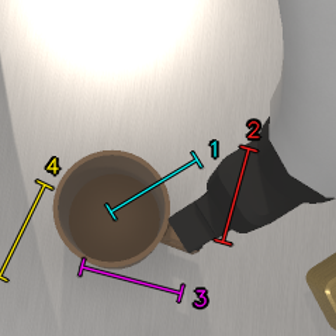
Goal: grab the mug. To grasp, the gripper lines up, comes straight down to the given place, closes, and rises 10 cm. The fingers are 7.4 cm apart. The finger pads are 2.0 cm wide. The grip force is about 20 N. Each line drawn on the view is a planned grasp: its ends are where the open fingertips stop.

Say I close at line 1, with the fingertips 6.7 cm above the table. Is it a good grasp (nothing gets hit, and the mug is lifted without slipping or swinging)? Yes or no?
Yes
